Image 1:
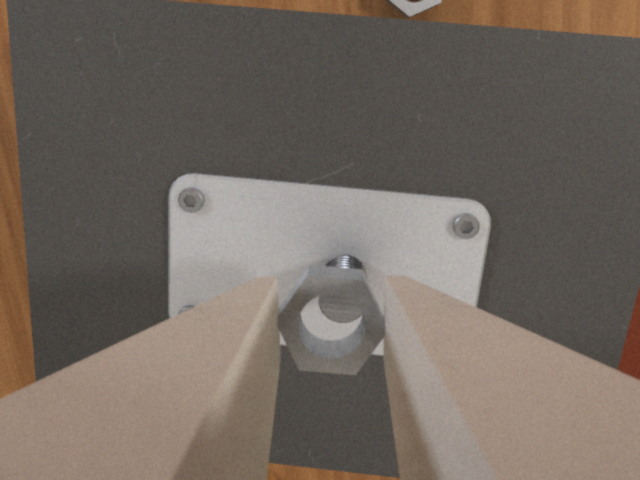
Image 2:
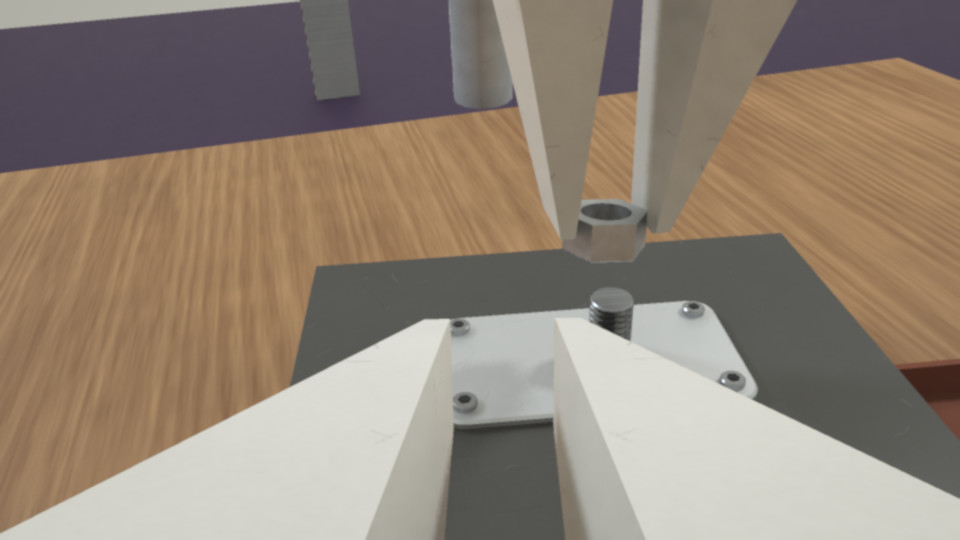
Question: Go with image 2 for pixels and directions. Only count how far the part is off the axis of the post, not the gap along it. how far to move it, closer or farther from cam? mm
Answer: closer, 2.4 mm
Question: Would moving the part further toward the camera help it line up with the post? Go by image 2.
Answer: Yes
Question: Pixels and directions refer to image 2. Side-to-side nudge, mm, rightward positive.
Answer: 2.5 mm
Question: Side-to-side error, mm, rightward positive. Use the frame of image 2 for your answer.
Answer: -2.5 mm
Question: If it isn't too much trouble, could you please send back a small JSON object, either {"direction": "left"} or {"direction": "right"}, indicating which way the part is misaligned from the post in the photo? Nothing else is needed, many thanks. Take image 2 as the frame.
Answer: {"direction": "left"}
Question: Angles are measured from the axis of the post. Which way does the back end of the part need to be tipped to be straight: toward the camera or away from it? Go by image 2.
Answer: The back end needs to be tipped toward the camera.
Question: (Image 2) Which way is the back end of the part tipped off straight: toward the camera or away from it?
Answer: The back end is tipped away from the camera.
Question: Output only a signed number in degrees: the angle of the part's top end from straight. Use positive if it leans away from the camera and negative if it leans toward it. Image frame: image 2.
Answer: 8
